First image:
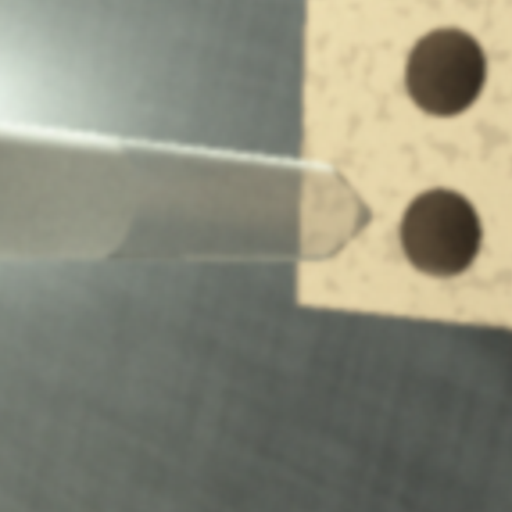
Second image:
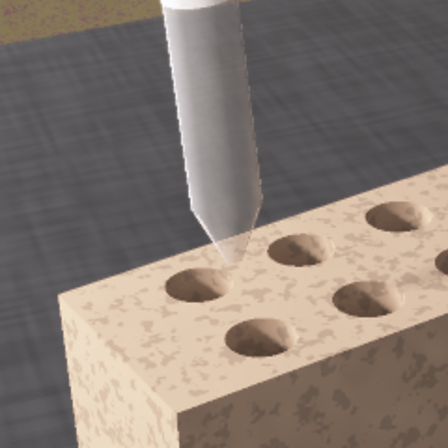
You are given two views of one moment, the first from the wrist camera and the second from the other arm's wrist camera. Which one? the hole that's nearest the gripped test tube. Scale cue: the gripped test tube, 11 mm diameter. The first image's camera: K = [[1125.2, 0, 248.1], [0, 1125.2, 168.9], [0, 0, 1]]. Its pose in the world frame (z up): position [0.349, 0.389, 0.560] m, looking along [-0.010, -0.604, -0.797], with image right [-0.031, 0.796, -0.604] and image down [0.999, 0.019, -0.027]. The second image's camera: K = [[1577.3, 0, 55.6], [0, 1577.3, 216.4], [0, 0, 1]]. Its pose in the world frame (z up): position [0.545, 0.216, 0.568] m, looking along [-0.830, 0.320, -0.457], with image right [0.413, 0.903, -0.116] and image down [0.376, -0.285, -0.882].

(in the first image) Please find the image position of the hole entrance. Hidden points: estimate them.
[440, 233]

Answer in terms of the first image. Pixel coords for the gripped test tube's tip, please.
[363, 215]

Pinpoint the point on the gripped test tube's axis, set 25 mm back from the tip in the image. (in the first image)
[228, 206]

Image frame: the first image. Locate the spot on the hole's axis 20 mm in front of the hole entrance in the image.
[357, 236]

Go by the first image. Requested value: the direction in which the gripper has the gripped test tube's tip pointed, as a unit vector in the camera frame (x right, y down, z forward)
[0.63, 0.07, 0.77]

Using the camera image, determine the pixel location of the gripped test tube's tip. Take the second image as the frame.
[234, 259]

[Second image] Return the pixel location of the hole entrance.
[261, 337]

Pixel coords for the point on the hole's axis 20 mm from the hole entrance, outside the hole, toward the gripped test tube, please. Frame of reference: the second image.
[253, 228]

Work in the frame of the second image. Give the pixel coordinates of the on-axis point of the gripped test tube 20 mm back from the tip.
[218, 144]

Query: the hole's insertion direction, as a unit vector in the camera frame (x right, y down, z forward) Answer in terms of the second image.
[0.12, 0.88, 0.46]

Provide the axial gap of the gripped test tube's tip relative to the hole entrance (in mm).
14.4

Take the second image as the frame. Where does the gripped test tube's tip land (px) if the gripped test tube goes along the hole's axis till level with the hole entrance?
[239, 336]

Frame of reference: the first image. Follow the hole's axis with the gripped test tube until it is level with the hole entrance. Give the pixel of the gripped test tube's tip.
[421, 214]

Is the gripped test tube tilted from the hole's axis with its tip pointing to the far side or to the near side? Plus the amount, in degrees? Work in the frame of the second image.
1° to the near side

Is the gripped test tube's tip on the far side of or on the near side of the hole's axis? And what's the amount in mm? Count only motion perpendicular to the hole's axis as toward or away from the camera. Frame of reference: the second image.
0.6 mm to the far side

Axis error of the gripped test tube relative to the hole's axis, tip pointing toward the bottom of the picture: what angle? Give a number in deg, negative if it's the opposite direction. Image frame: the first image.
3

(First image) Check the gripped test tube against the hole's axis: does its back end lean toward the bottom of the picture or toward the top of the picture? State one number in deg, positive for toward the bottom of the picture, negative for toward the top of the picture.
-3
